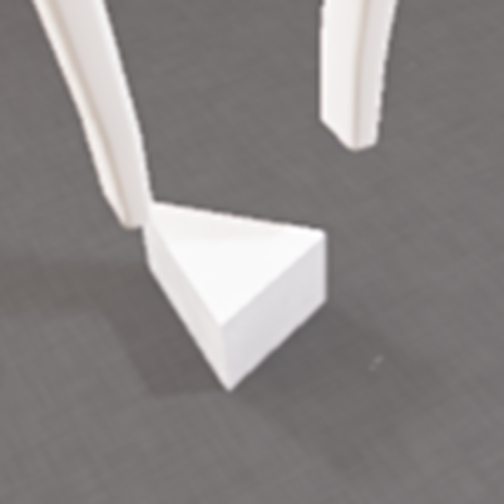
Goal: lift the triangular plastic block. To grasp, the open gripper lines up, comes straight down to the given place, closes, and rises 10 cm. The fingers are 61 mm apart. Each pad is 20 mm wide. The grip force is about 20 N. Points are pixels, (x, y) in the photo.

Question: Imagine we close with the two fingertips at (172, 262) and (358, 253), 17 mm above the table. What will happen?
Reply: A finger hits the triangular plastic block on the way in.
